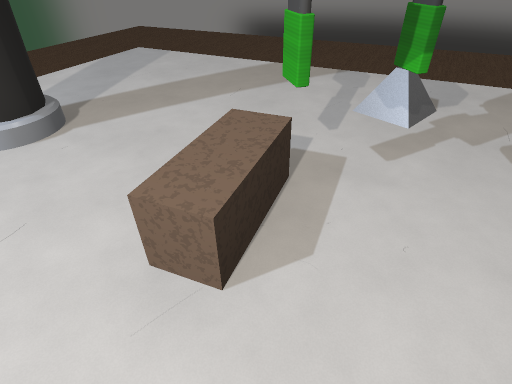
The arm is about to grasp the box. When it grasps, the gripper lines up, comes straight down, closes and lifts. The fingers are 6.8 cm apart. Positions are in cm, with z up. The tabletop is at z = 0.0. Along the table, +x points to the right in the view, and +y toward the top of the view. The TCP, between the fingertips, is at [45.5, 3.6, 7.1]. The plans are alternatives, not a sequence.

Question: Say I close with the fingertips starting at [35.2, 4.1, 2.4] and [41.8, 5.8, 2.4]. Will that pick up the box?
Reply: No

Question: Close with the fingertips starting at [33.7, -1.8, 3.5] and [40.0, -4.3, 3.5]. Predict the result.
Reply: It's held firmly, and lifts cleanly.

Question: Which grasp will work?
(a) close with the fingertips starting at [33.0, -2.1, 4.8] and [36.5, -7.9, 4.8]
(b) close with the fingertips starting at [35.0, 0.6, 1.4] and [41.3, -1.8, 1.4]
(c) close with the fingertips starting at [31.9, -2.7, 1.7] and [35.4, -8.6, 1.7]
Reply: (b)

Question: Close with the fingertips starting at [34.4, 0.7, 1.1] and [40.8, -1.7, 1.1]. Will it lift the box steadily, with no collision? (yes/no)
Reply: yes

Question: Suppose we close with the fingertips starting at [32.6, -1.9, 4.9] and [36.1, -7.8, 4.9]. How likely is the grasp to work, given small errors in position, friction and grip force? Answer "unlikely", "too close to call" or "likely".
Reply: unlikely

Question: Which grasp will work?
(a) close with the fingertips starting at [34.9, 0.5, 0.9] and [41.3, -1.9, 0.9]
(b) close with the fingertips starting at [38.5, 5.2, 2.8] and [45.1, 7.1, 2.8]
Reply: (a)

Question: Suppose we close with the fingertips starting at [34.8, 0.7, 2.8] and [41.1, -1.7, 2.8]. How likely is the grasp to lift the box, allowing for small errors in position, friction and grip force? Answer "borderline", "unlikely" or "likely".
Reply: likely

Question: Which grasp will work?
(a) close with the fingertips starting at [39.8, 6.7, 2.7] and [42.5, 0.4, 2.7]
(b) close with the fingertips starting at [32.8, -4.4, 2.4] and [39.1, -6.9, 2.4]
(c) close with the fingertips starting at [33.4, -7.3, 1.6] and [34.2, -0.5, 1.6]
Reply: (b)

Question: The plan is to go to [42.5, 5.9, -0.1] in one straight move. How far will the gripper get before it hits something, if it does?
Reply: About 3.0 cm

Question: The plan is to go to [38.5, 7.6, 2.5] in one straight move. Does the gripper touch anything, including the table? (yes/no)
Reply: yes

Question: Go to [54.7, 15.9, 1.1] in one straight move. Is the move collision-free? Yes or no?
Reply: No
